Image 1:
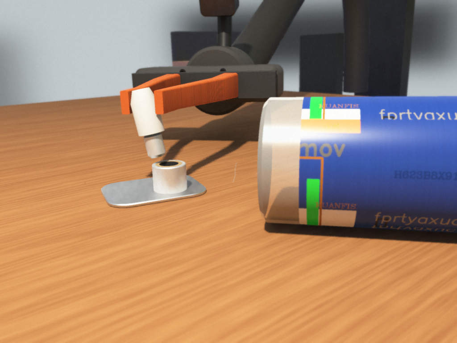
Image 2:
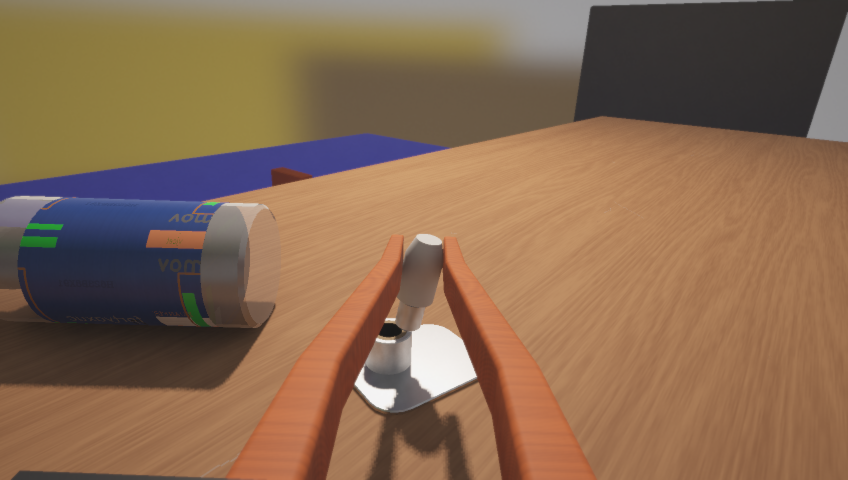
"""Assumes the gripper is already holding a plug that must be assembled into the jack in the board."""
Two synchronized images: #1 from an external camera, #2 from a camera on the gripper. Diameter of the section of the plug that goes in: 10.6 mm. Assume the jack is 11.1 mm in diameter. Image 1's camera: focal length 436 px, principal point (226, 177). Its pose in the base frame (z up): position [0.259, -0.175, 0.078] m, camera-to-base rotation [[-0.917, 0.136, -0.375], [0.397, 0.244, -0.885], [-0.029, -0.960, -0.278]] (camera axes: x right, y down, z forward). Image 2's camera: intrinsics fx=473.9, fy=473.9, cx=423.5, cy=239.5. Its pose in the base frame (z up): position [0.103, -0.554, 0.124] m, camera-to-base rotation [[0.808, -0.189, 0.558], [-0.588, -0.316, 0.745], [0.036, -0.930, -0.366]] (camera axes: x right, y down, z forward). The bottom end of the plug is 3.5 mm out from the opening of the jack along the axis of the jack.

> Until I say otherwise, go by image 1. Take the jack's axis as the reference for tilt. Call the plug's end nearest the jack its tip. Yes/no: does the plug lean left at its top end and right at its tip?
yes

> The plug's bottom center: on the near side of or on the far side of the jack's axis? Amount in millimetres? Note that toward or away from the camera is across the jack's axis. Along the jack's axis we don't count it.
5 mm to the far side

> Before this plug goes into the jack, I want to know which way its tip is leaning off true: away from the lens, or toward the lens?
Toward the lens

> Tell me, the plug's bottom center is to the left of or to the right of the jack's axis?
left

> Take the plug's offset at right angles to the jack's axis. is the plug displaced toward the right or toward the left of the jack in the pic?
toward the left
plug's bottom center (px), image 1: (157, 156)
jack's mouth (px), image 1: (168, 163)
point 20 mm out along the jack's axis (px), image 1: (166, 129)
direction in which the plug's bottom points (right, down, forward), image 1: [0.21, 0.95, 0.22]
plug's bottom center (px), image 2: (406, 326)
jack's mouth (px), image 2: (388, 330)
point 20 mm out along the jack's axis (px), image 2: (389, 286)
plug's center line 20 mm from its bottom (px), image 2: (417, 283)
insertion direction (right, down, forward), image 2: [-0.04, 0.93, 0.37]
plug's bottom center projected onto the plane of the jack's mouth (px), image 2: (406, 333)
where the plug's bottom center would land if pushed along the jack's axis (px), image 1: (158, 162)

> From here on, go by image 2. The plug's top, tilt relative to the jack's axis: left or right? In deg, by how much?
10.9° right

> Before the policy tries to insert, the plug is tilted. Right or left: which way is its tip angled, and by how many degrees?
Left, 10.9 degrees

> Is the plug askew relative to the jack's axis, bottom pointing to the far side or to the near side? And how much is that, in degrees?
1.4° to the far side
